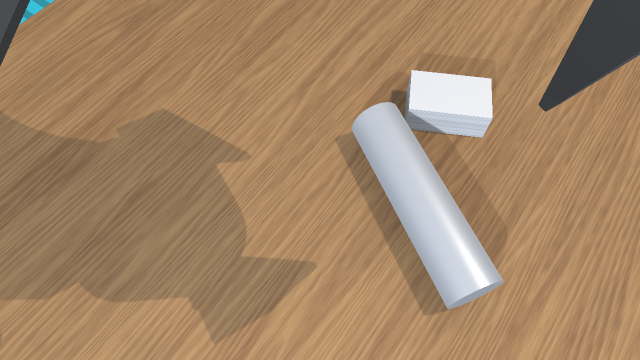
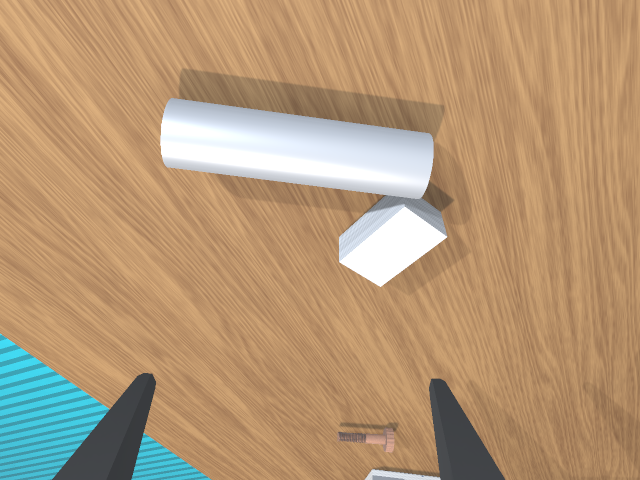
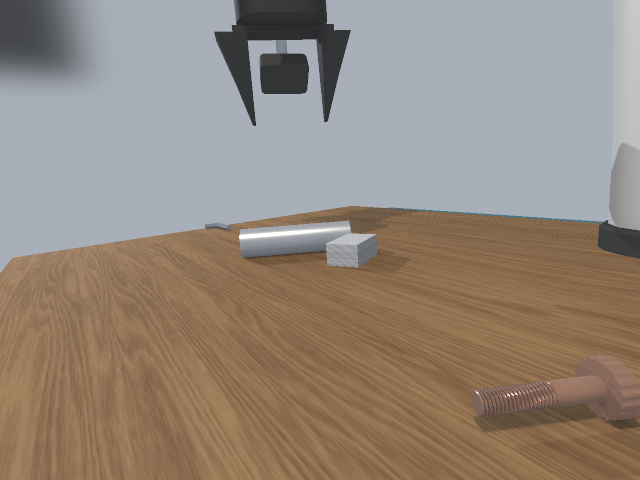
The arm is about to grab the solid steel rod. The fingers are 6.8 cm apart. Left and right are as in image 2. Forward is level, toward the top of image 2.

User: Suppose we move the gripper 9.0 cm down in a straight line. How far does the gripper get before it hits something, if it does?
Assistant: All the way
